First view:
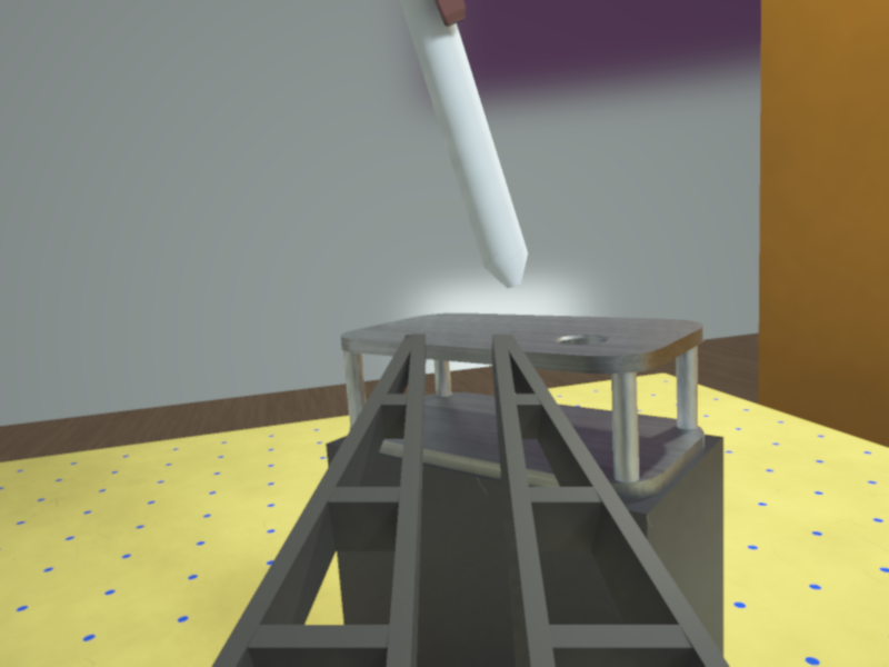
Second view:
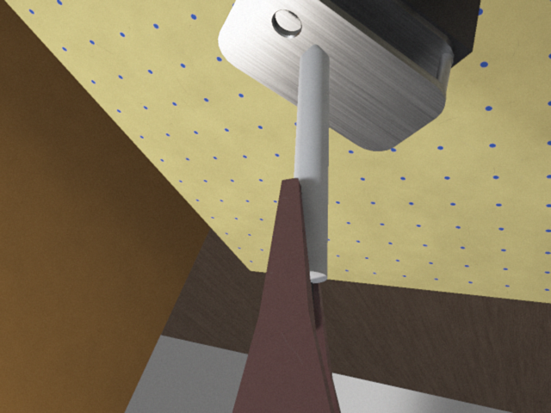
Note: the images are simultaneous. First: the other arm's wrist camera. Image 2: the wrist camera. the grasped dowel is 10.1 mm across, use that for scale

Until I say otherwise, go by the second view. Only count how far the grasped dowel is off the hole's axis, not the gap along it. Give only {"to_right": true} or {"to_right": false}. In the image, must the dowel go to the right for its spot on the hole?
{"to_right": false}

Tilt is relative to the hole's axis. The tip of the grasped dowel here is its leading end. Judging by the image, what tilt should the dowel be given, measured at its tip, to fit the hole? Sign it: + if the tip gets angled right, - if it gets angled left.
15.6°

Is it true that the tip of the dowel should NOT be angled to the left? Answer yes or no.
yes

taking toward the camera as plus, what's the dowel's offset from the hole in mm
+8 mm

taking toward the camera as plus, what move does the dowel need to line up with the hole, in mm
-8 mm
